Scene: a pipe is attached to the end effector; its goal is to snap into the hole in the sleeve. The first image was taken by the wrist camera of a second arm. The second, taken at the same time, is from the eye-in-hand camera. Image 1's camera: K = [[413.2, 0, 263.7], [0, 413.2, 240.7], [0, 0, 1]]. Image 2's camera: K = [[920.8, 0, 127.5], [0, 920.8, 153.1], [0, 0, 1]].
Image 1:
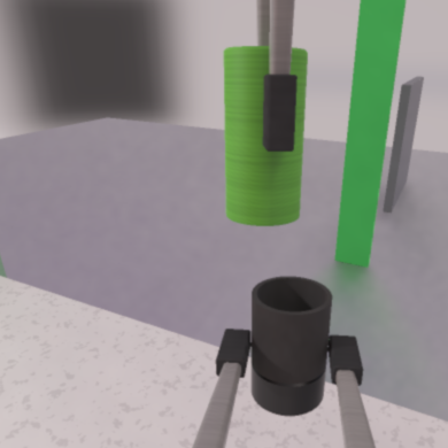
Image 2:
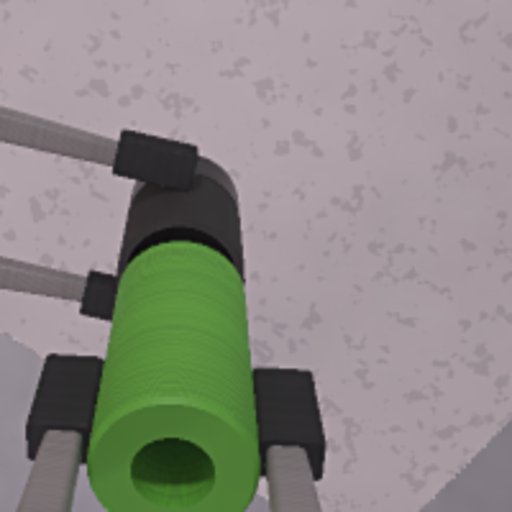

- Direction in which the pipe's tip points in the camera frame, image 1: [-0.02, 0.93, 0.36]
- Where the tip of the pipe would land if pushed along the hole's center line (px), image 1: (261, 294)
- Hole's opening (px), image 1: (291, 293)
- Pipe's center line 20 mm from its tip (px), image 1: (264, 153)
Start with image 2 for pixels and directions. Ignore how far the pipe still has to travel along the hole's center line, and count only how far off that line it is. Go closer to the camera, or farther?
Farther.
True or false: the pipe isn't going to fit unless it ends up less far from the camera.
False
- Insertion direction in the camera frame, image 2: [0.08, -0.34, 0.94]
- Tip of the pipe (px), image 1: (262, 214)
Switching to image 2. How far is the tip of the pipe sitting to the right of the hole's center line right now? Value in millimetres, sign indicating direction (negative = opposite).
+0.4
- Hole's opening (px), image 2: (180, 277)
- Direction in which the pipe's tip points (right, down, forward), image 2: [0.08, -0.34, 0.94]
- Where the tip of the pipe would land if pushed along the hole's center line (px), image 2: (184, 233)
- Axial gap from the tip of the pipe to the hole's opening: 29.6 mm
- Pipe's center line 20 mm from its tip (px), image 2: (178, 357)
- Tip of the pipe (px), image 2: (181, 299)
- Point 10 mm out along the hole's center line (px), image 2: (179, 299)
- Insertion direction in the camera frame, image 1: [-0.02, 0.93, 0.36]
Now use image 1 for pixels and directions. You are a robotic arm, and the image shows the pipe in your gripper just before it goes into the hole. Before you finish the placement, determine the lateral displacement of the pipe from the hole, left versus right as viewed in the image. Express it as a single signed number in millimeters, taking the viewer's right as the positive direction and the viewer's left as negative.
-10.8 mm
